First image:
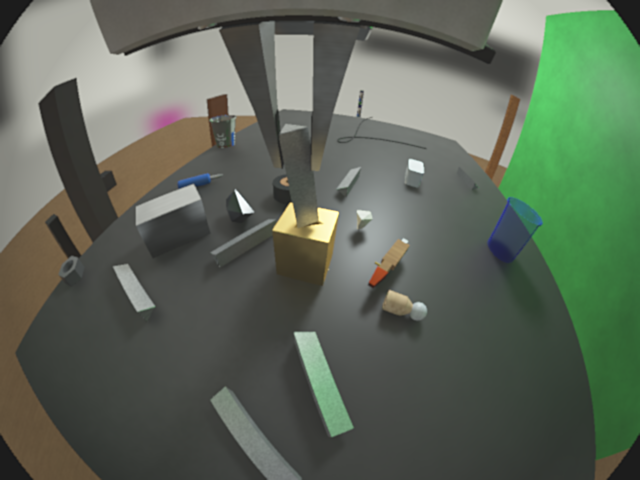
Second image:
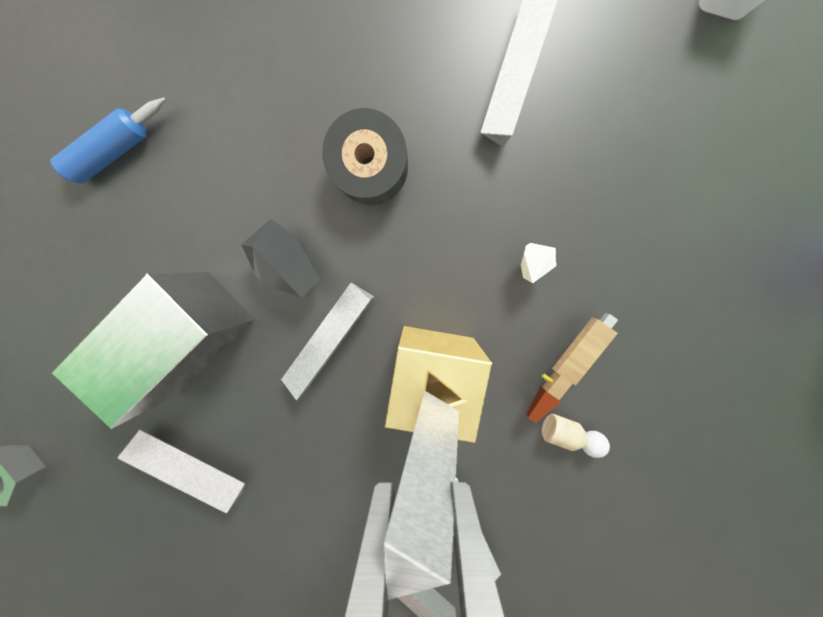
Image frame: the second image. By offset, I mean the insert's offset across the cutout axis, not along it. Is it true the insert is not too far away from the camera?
No
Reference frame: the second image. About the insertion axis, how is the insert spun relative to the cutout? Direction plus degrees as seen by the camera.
CCW 10°
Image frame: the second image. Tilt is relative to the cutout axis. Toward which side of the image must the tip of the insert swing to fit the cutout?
Left
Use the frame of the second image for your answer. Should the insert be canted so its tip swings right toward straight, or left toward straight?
Left
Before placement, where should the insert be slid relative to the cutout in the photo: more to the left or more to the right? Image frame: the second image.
It should be slid more to the right.
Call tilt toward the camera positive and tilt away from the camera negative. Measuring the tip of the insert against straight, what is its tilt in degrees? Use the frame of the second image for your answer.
+5°
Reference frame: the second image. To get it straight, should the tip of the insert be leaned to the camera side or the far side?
Lean it 5° to the far side.
